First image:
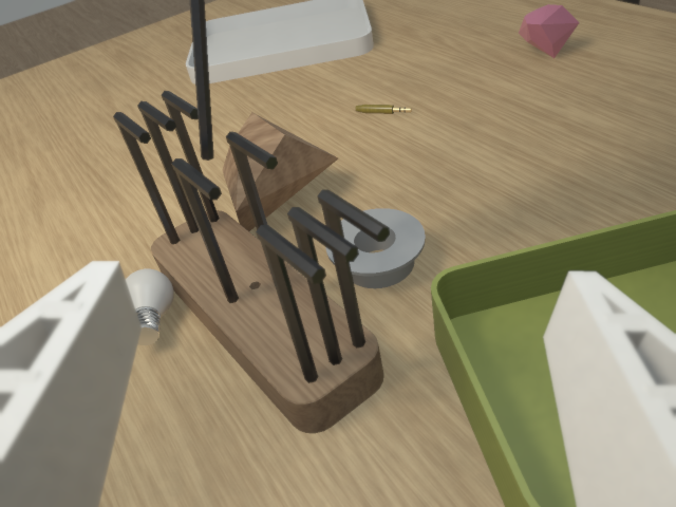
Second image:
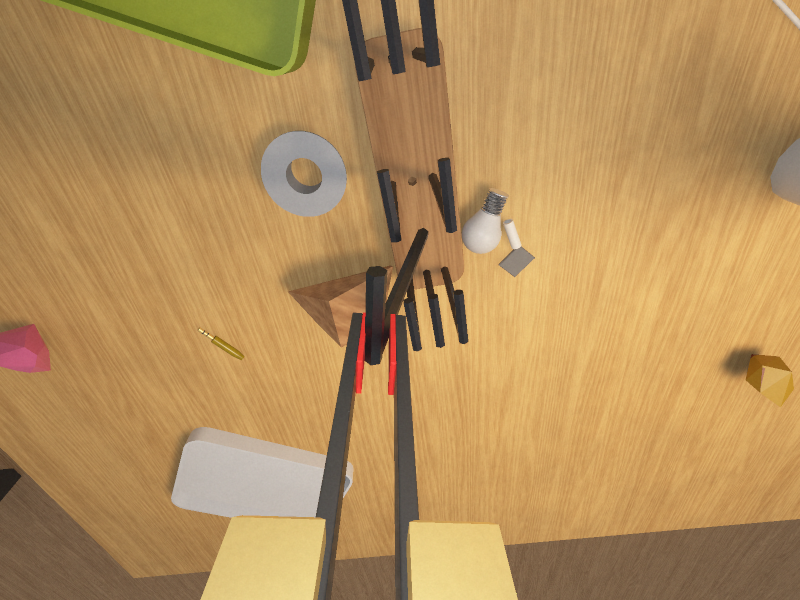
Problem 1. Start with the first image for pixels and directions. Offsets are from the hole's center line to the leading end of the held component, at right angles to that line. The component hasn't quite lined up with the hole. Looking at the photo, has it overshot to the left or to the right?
It has overshot to the left.
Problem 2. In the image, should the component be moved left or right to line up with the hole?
Right
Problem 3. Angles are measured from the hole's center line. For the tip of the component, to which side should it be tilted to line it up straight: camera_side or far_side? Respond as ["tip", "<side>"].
["tip", "far_side"]
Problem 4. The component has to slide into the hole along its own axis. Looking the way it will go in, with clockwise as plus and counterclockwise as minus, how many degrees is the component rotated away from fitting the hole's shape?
+14°
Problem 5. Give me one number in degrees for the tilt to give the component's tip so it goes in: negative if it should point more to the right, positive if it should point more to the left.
-15°
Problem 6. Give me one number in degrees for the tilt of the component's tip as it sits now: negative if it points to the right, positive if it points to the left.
+15°
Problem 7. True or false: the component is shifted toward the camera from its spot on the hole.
False
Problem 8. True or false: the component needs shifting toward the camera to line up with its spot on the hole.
True
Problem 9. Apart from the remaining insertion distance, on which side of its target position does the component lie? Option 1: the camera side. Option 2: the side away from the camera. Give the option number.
2
